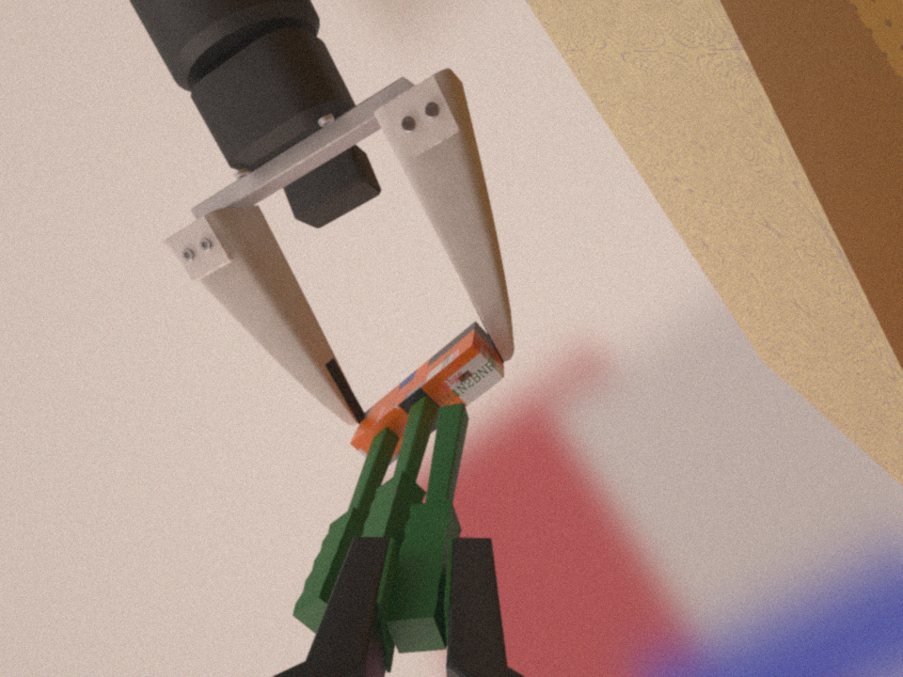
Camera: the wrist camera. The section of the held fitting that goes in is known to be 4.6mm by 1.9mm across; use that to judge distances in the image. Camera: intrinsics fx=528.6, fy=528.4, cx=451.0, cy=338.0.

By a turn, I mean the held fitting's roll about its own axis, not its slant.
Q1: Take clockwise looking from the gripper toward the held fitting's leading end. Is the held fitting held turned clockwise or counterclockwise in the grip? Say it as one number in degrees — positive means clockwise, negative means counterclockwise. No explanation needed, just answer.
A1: -12.5
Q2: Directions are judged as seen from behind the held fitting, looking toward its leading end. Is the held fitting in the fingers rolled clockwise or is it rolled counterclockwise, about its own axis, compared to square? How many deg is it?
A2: Counterclockwise, 12.5°
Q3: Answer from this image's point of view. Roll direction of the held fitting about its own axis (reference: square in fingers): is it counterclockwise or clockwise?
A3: Counterclockwise
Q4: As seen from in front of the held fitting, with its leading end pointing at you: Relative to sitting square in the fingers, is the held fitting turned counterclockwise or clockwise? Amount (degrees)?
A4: Clockwise, 12.5°
